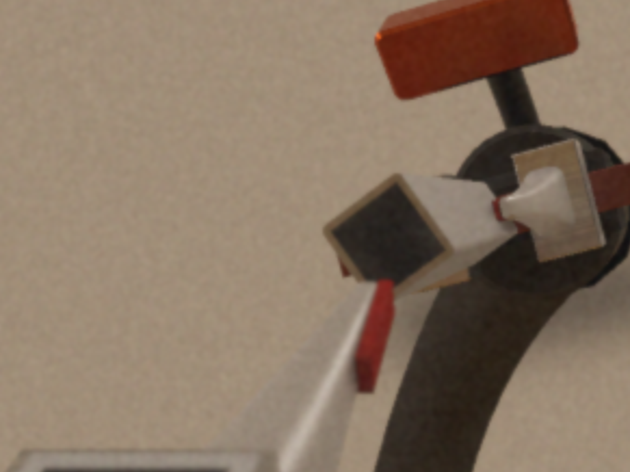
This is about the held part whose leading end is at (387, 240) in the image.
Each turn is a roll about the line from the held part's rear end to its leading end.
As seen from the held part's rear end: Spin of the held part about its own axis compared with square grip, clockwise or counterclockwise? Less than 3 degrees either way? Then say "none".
Clockwise
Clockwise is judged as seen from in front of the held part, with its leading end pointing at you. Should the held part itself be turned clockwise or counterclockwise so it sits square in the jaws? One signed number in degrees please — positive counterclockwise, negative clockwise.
-22
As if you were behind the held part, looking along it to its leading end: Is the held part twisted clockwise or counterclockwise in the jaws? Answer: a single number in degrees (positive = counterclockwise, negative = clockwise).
-22
